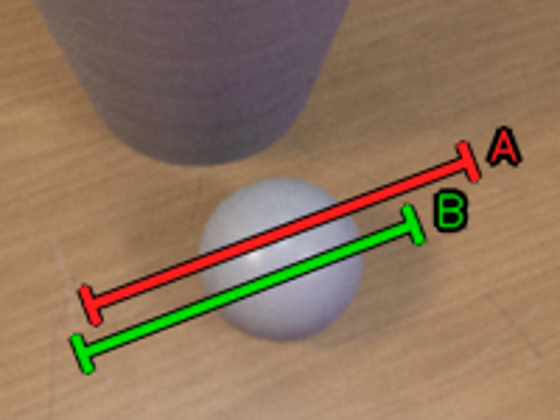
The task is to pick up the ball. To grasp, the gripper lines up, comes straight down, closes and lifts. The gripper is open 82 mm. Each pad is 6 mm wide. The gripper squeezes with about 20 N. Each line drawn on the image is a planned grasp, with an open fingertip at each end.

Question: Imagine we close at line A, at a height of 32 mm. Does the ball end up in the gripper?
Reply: No.
